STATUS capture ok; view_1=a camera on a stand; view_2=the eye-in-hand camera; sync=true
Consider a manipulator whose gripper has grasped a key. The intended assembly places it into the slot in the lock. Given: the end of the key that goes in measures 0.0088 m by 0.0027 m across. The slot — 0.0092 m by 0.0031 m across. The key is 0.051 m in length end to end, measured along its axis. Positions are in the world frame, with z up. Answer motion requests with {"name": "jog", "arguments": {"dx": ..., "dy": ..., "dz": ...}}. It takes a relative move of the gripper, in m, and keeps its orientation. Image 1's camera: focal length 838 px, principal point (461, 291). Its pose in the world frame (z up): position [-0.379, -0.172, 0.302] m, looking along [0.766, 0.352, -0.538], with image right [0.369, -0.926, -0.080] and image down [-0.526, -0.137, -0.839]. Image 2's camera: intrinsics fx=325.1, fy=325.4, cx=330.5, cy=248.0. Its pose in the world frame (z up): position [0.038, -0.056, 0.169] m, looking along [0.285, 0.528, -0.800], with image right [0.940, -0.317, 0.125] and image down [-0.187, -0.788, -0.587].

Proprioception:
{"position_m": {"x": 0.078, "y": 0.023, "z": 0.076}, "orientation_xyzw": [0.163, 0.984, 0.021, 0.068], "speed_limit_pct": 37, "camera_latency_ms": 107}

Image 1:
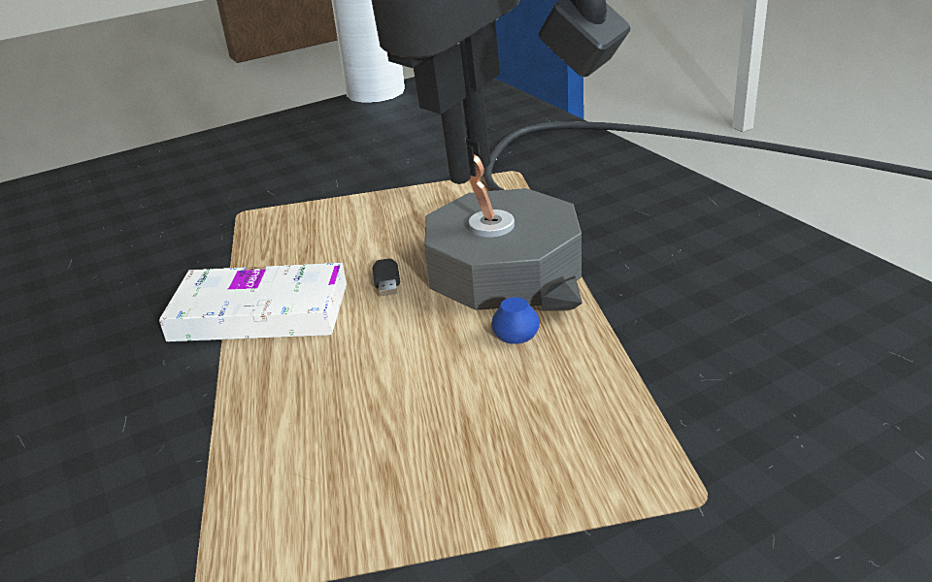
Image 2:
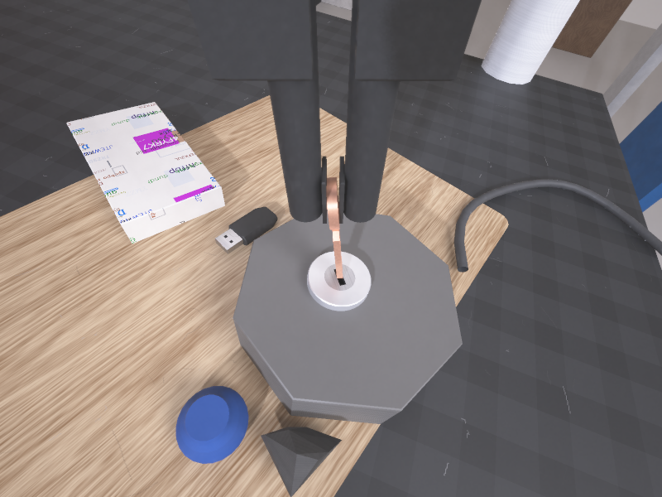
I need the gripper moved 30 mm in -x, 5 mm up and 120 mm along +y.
{"name": "jog", "arguments": {"dx": -0.030, "dy": 0.120, "dz": 0.005}}
